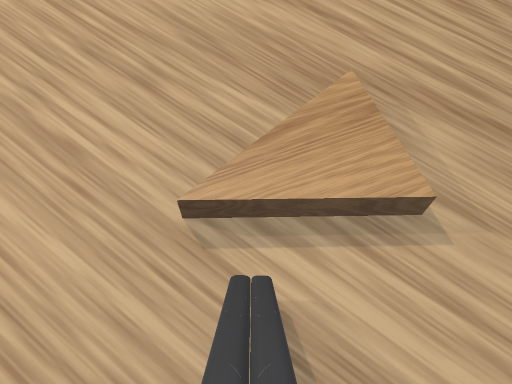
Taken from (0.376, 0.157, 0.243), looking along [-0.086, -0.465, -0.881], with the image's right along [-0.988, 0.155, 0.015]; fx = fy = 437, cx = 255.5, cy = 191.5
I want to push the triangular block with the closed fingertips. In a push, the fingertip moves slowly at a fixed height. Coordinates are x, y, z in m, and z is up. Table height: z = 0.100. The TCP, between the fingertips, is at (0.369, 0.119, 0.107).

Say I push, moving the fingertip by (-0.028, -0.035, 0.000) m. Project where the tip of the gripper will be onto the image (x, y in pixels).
(314, 182)

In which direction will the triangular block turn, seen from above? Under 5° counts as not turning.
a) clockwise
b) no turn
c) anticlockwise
b
